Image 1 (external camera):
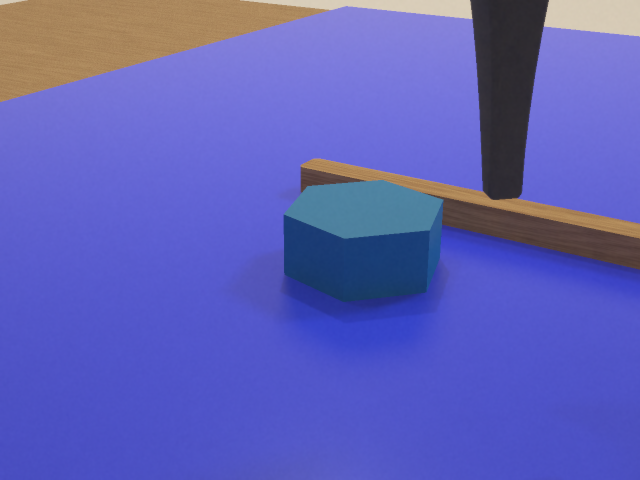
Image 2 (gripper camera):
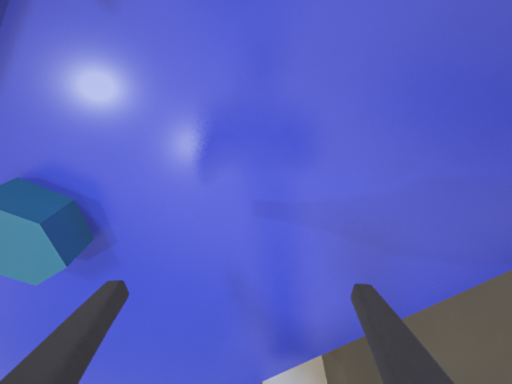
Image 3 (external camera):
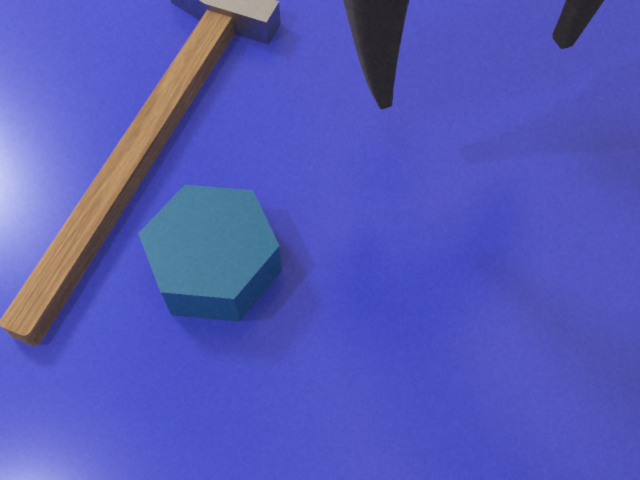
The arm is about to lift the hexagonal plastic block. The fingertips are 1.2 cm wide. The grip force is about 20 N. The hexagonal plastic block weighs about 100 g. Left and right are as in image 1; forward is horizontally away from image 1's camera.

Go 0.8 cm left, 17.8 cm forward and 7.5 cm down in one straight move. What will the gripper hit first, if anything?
The hexagonal plastic block
